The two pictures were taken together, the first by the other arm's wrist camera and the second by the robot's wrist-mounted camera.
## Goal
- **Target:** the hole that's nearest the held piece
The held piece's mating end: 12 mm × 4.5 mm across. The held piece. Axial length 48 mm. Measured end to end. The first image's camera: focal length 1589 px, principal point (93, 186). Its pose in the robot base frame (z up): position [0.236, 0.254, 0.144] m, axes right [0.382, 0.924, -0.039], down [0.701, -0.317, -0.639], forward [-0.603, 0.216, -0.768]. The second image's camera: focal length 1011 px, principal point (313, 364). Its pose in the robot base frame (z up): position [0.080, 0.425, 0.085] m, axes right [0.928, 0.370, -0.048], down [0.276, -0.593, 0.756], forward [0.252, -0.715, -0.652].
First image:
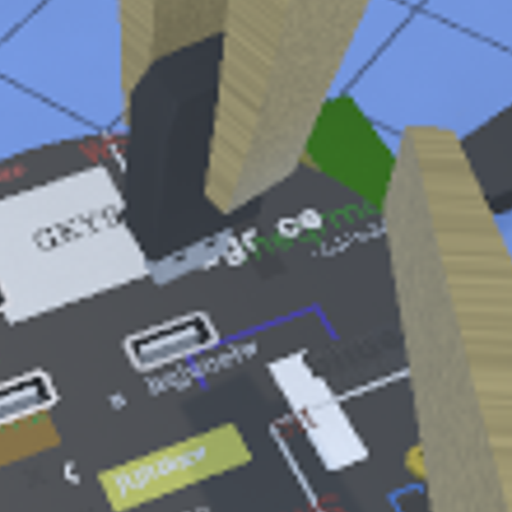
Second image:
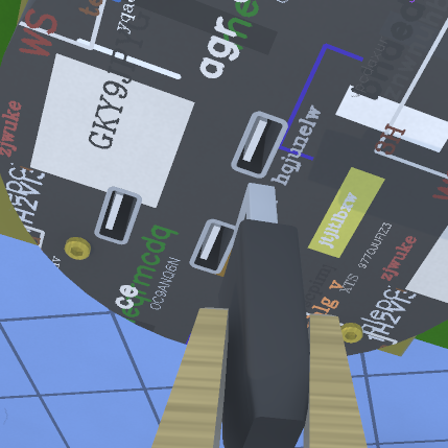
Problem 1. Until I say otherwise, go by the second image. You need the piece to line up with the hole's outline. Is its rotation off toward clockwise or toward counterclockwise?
It's off toward counterclockwise.
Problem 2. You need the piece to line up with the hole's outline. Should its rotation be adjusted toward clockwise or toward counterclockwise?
It should be adjusted toward clockwise.
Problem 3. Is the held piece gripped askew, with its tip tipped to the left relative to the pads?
yes
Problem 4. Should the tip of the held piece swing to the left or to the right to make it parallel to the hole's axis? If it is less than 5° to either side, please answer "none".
right
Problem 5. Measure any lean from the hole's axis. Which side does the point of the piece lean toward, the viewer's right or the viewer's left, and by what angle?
The viewer's left, 8°
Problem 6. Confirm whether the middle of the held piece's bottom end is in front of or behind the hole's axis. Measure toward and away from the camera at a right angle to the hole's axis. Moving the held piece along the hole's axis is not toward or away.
in front
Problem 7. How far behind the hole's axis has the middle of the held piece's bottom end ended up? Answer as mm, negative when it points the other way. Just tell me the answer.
-2
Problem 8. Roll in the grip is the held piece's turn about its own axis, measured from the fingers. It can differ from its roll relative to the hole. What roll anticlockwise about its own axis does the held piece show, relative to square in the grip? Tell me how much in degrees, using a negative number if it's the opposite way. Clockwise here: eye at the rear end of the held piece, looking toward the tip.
-12
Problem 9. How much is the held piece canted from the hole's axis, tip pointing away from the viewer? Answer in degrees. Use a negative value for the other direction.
-1
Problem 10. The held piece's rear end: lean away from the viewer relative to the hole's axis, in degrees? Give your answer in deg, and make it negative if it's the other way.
1
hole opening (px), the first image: (171, 341)
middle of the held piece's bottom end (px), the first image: (185, 258)
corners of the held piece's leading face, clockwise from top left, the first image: (142, 263), (211, 231), (227, 253), (157, 286)
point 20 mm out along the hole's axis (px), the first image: (171, 265)
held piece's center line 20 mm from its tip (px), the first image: (195, 185)
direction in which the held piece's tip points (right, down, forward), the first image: [-0.02, 0.54, 0.84]
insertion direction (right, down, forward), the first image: [0.04, 0.64, 0.77]
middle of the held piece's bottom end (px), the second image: (253, 210)
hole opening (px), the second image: (259, 145)
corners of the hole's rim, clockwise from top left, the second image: (257, 114), (283, 124), (260, 174), (235, 166)
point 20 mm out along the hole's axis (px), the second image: (249, 218)
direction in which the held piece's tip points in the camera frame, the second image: [-0.08, -0.78, 0.62]
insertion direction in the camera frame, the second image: [0.05, -0.76, 0.65]
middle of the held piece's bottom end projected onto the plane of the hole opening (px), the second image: (263, 136)
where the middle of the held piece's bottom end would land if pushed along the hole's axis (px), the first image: (184, 336)
